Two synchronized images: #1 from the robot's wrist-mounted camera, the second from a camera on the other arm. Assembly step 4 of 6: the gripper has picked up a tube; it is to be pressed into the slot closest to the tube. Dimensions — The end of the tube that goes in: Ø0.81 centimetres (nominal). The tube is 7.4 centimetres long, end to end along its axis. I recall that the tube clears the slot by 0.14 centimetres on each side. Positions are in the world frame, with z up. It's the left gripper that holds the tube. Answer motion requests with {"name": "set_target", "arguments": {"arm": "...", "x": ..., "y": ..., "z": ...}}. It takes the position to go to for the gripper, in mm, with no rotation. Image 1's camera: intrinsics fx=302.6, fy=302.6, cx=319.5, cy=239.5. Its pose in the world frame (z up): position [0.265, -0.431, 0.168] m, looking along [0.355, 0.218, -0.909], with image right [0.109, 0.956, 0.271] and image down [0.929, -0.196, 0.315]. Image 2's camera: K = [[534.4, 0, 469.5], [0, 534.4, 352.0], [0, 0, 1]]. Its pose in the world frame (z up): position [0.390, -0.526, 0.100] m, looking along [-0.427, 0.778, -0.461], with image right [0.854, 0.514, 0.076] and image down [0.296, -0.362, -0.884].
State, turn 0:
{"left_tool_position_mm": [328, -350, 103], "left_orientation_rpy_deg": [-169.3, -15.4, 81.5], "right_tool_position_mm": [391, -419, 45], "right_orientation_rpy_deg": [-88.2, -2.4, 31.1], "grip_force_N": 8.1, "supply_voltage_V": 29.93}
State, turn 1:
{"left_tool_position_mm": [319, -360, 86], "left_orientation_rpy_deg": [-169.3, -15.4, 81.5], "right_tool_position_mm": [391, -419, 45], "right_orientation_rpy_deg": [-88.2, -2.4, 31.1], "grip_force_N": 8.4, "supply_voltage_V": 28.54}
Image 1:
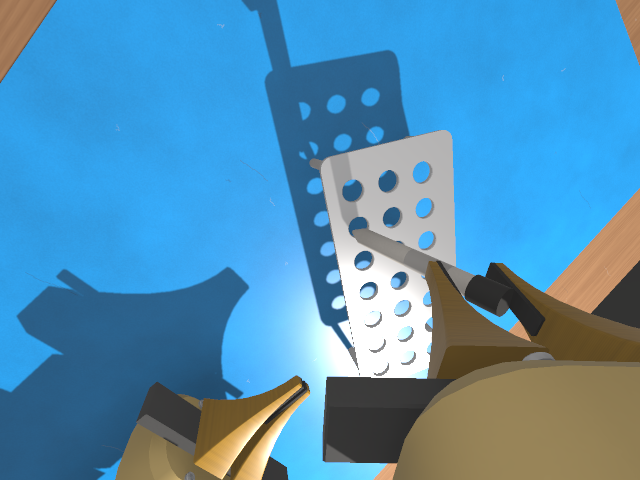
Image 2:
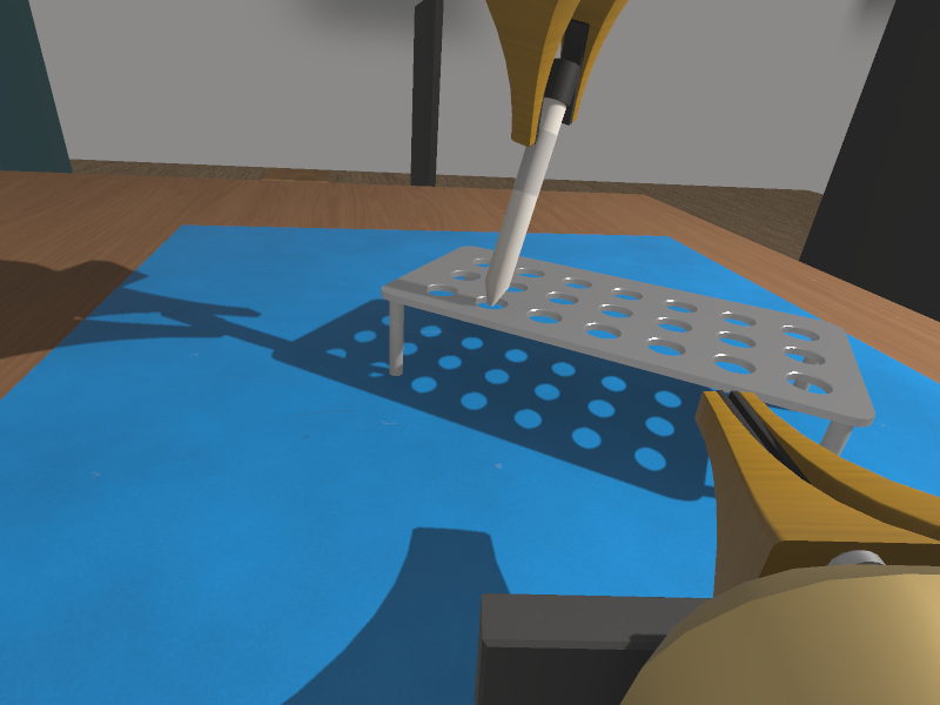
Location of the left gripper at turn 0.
[328, -350, 103]
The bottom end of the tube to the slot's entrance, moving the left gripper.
{"name": "set_target", "arguments": {"arm": "left", "x": 317, "y": -357, "z": 86}}
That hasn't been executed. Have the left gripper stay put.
{"name": "set_target", "arguments": {"arm": "left", "x": 319, "y": -360, "z": 86}}
